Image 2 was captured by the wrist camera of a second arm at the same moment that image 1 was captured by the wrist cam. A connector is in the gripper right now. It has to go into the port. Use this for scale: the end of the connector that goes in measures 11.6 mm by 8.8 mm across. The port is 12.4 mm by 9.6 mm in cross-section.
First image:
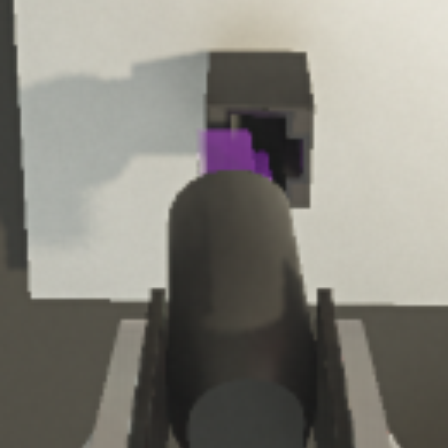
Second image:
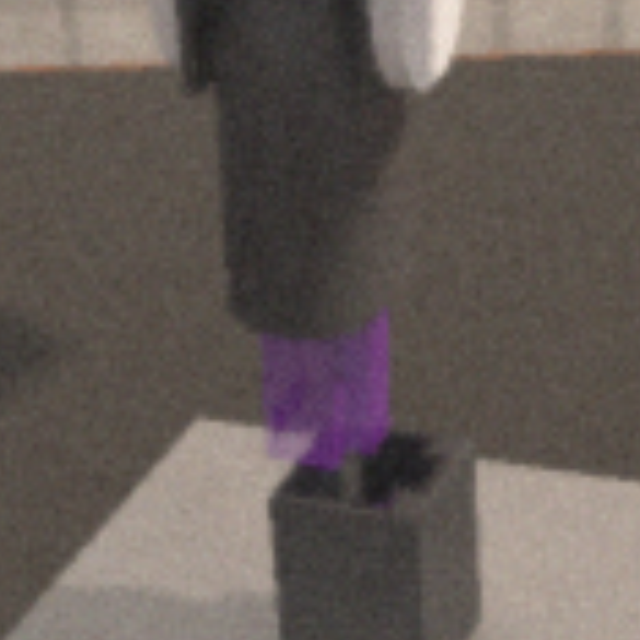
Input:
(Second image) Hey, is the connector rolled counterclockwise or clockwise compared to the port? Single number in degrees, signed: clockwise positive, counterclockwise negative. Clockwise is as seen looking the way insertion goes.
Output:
-1
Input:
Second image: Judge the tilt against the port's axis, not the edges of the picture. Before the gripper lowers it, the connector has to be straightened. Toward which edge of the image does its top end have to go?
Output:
Left
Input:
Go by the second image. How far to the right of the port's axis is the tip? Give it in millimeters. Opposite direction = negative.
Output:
-4.1
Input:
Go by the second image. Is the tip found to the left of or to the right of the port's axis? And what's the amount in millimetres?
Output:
4.1 mm left
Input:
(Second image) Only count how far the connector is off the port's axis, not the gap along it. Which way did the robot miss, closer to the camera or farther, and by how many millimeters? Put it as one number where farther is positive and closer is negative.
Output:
+1.7 mm
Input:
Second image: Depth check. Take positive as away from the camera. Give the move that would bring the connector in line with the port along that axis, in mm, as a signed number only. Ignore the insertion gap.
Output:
-1.7
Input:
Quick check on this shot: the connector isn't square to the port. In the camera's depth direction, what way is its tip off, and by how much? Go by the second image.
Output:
Away from the camera, 4°
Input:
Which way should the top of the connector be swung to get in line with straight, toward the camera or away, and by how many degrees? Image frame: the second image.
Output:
Away from the camera, 4°
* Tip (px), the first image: [224, 168]
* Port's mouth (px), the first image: [258, 158]
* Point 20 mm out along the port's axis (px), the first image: [261, 239]
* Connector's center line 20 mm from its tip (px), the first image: [231, 262]
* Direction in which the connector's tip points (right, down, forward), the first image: [-0.06, -0.39, 0.92]
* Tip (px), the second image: [323, 431]
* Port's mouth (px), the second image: [371, 465]
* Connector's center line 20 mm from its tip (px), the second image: [316, 240]
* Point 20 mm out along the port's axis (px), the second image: [358, 268]
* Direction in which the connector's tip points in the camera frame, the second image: [0.06, 0.83, 0.55]
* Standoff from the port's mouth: 3.0 mm
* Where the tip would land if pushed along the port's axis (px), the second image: [325, 459]
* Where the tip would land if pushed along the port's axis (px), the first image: [224, 158]
